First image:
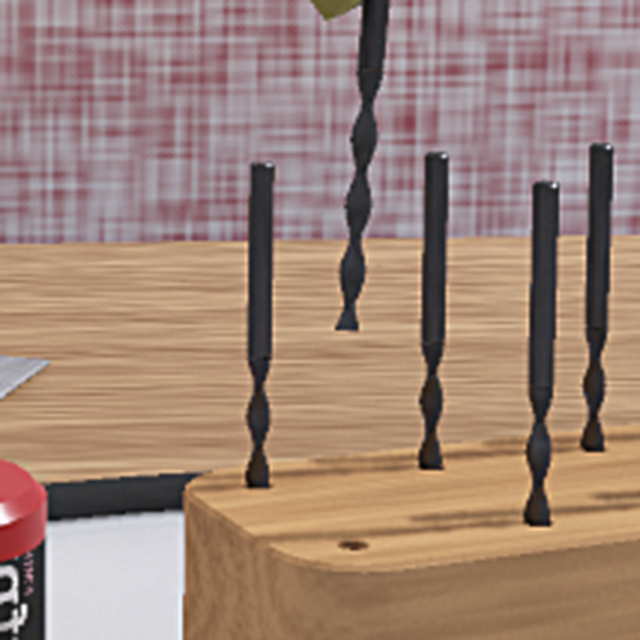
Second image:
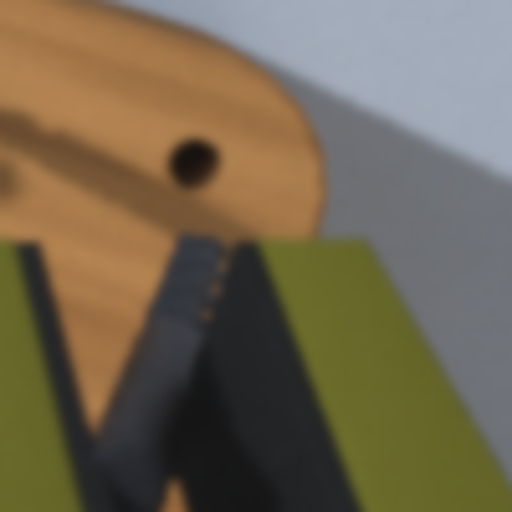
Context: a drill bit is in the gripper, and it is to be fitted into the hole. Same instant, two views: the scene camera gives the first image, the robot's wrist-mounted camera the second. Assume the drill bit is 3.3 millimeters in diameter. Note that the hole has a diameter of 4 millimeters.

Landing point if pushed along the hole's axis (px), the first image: (343, 538)
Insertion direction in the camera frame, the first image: [0.00, 0.99, 0.11]
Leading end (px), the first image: (347, 330)
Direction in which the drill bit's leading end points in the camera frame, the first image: [-0.08, 1.00, 0.05]
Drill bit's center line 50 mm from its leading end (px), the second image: (139, 435)
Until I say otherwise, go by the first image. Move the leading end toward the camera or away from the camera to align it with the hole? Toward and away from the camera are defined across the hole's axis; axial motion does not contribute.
Toward
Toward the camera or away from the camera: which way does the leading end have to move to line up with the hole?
Toward
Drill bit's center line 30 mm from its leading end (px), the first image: (368, 88)
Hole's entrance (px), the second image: (195, 164)
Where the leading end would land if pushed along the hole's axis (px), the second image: (181, 195)
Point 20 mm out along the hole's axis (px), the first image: (355, 386)
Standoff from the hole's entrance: 26.5 mm
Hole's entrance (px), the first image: (352, 544)
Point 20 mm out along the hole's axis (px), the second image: (211, 198)
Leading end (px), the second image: (201, 248)
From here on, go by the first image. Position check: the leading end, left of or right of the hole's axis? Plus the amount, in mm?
Left, 1.2 mm
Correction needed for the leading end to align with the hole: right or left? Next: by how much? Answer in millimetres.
Right, 1.2 mm
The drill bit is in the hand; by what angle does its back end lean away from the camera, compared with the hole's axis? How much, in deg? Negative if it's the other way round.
4
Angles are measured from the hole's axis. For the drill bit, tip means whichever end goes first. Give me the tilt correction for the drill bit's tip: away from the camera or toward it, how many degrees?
Away from the camera, 4°
